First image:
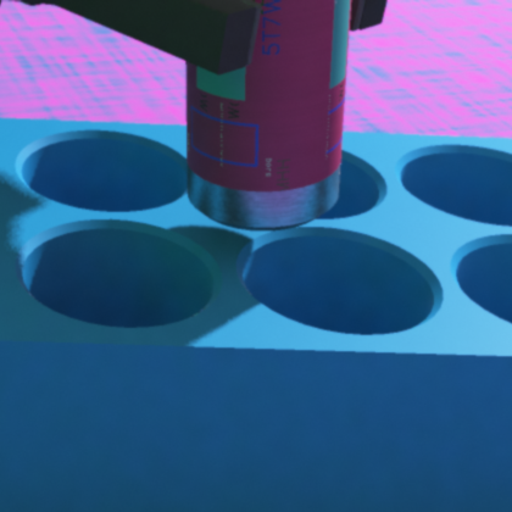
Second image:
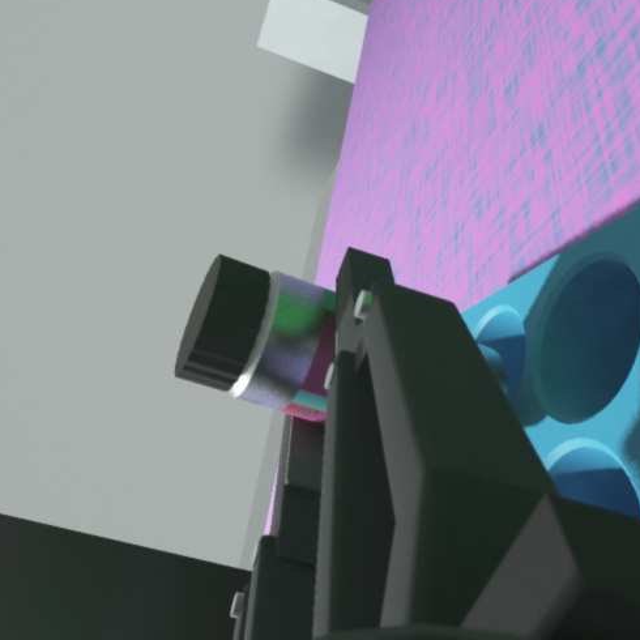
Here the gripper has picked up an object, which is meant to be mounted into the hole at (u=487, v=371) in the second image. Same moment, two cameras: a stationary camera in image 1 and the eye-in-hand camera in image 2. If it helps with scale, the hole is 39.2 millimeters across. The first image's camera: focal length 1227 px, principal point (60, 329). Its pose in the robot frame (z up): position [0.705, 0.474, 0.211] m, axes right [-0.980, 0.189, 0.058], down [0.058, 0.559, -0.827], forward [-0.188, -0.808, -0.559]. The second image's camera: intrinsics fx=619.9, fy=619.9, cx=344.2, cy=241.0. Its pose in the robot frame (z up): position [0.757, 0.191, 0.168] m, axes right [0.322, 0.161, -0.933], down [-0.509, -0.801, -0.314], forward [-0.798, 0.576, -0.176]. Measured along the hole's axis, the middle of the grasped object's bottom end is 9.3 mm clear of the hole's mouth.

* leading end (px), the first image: (261, 199)
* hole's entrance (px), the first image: (338, 277)
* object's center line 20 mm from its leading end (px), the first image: (264, 111)
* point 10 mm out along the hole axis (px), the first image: (347, 234)
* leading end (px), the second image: (477, 405)
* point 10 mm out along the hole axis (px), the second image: (457, 362)
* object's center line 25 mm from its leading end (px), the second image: (396, 379)
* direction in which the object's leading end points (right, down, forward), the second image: [0.89, 0.35, 0.29]
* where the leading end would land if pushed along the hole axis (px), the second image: (508, 414)
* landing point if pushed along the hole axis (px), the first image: (255, 237)

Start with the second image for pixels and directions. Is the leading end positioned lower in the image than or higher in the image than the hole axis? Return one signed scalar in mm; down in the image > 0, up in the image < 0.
9.9

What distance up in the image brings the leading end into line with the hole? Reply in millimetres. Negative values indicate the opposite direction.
9.9

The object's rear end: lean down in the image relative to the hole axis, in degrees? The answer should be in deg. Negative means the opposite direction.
-1

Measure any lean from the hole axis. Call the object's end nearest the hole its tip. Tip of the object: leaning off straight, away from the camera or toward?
Away

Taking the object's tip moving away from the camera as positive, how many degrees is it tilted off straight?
7°

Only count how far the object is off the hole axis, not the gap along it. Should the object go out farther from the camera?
Yes

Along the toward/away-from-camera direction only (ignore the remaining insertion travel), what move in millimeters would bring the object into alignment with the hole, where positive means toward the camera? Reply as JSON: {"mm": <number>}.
{"mm": -18.6}

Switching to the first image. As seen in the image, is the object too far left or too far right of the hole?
Too far left
